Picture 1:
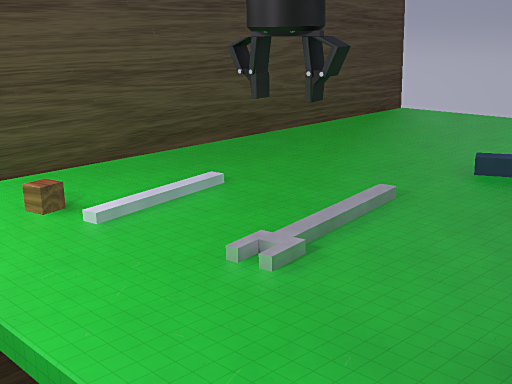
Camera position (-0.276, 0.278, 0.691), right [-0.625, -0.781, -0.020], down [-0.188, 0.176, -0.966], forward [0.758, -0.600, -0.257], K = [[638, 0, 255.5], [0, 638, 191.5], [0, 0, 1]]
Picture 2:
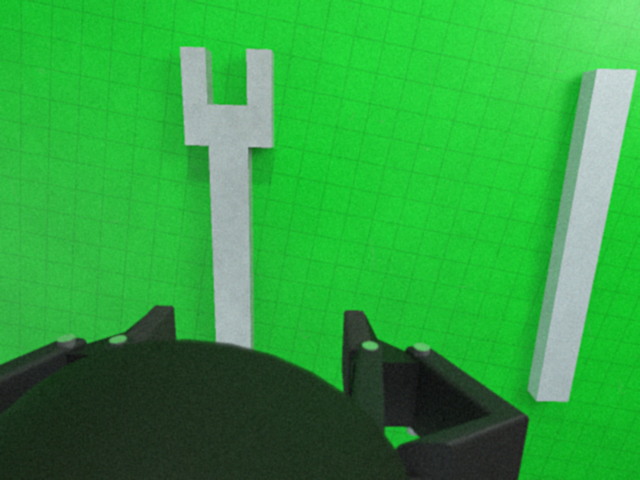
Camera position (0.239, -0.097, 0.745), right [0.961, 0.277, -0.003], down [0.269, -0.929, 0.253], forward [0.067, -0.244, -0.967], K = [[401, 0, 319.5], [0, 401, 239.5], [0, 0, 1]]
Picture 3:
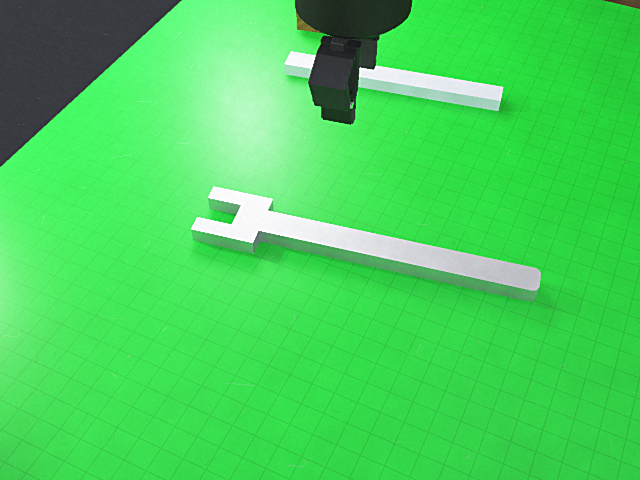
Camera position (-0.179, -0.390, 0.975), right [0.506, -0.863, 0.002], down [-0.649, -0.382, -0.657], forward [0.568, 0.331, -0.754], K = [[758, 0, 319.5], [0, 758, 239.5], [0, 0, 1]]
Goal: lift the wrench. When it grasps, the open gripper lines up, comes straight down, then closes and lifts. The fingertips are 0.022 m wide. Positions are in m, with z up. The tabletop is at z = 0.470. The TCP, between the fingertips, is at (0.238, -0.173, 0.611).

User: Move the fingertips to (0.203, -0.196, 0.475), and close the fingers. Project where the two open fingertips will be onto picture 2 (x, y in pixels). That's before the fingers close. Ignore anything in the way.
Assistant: (189, 258) and (275, 260)

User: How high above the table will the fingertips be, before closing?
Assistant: 0.005 m

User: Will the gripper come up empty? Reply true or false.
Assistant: false
